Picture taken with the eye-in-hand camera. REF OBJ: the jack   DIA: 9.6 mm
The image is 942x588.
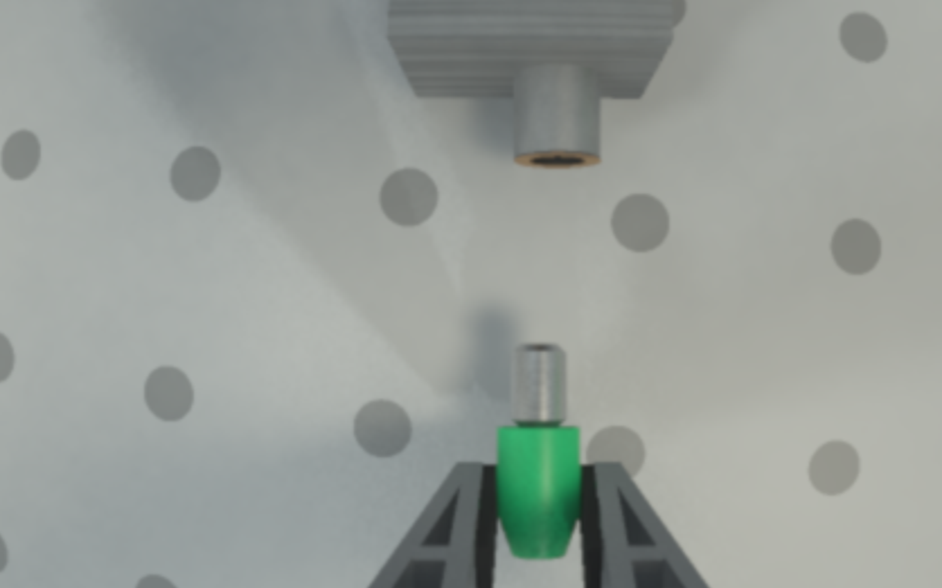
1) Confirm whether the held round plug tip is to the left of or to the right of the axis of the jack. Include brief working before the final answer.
Tip at x=538, y=344, jack at x=557, y=160
Gap along the axis ≈ 31.1 mm
Pushed straight in, it lands at x=538, y=160
Its miss has a component of 19.0 px to the left
Scale that way ≈ 5.86 px/mm
Offset = 19.0 / 5.86 = 3.2 mm
Answer: Left
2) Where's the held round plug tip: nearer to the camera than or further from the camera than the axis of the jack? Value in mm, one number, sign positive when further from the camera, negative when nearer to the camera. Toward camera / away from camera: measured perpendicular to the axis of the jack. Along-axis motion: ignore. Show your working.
Tip at x=538, y=344, jack at x=557, y=160
Gap along the axis ≈ 31.1 mm
Pushed straight in, it lands at x=538, y=160
Its miss has a component of 0.1 px nearer to the camera
Scale that way ≈ 1.06 px/mm
Offset = 0.1 / 1.06 = 0.1 mm
Answer: -0.1
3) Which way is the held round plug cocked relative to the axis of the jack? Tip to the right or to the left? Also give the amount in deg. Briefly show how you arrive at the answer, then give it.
Tip at x=538, y=344
30 mm back along its center line: x=538, y=521
If it were straight, that would be at x=538, y=518
The difference has a component of 0.2 px to the right
At about 5.95 px/mm, that's 0.2 / 5.95 = 0.0 mm
Its tail end leans asin(0.0 / 30) = 0° that way
Answer: 0°
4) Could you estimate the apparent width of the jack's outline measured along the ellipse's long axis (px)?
56
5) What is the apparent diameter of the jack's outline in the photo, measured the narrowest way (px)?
10
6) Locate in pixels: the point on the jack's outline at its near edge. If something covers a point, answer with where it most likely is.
x=557, y=155
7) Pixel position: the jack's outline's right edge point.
x=585, y=160
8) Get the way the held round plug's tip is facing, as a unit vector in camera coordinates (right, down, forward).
[0.00, -0.98, 0.20]
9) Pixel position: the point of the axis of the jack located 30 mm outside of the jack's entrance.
x=557, y=337
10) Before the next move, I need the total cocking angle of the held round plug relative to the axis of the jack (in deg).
5
